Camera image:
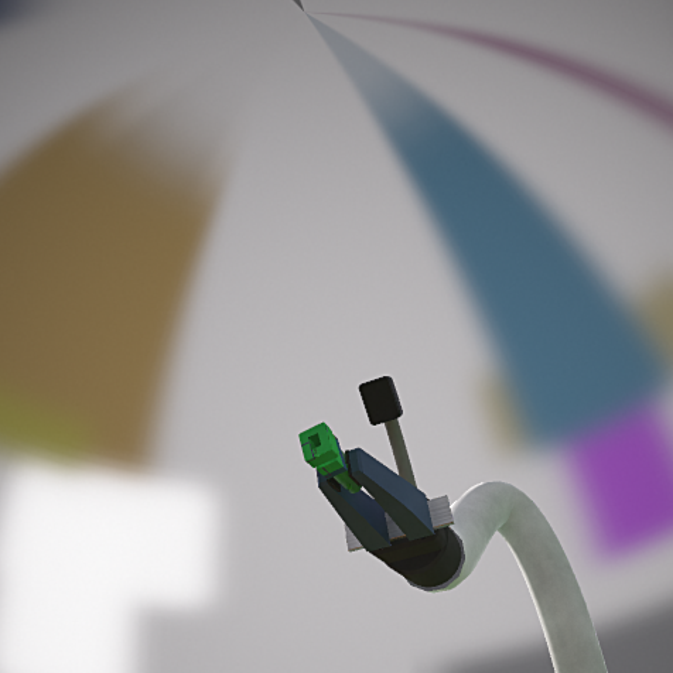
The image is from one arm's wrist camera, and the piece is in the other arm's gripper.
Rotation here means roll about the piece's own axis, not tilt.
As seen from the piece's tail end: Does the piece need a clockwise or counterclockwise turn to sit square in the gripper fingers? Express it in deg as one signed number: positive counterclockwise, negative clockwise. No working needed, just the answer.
8
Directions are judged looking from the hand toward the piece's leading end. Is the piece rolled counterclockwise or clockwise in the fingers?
Clockwise
